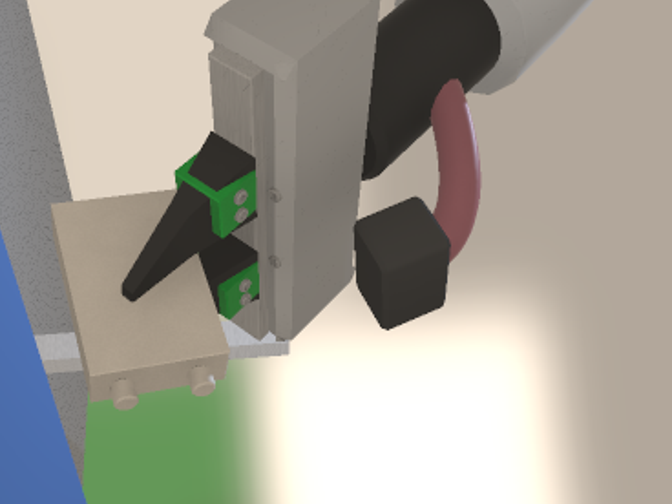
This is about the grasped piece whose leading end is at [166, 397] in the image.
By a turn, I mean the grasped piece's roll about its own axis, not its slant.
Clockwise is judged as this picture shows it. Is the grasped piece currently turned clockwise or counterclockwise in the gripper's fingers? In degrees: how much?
9° clockwise

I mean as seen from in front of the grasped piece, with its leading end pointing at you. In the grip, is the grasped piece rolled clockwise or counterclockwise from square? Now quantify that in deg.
9° clockwise

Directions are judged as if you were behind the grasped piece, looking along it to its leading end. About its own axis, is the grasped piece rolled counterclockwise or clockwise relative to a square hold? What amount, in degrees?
9° counterclockwise

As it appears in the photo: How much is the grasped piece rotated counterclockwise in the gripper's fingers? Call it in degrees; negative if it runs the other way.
-9
